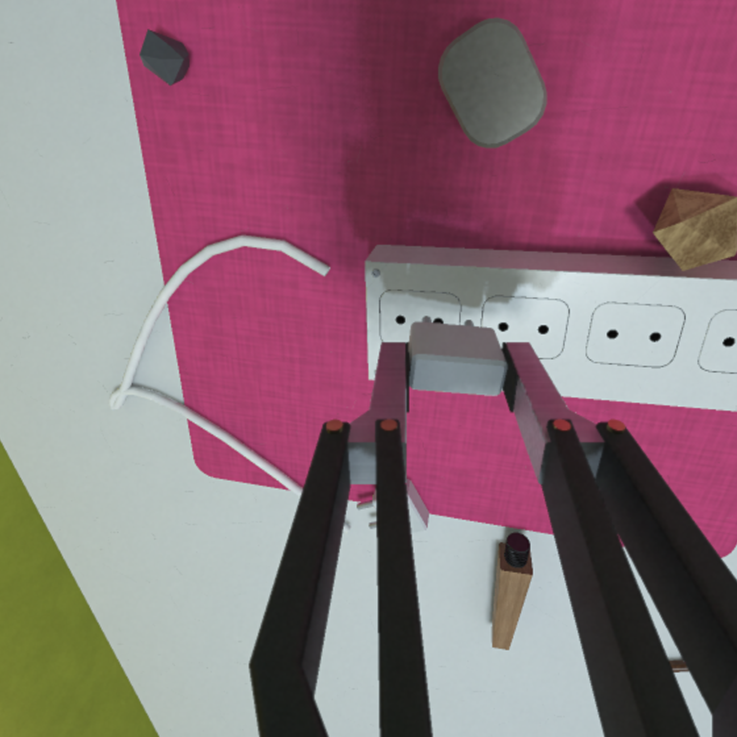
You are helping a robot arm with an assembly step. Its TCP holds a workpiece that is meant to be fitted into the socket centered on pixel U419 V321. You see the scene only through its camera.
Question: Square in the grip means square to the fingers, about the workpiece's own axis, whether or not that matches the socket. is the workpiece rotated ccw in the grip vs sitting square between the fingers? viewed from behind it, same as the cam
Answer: no
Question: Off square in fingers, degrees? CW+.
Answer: +6°
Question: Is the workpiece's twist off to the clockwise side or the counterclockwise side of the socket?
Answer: clockwise
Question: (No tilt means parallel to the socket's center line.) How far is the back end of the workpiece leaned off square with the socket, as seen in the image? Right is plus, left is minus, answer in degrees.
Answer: 9°
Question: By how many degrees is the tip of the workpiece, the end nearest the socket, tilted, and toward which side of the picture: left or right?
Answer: 9° to the left
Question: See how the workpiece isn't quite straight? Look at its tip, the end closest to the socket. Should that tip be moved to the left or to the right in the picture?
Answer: Right
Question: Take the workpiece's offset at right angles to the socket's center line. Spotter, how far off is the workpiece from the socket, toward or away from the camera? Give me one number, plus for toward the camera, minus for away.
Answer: +12.1 mm
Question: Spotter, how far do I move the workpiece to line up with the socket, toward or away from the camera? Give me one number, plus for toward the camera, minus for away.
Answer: -12.1 mm
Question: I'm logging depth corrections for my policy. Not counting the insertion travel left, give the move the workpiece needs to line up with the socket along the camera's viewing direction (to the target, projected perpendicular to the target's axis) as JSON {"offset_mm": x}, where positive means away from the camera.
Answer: {"offset_mm": 12.1}
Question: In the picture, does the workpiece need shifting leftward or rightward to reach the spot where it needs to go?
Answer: It needs shifting leftward.
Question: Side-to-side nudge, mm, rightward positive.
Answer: -13.1 mm
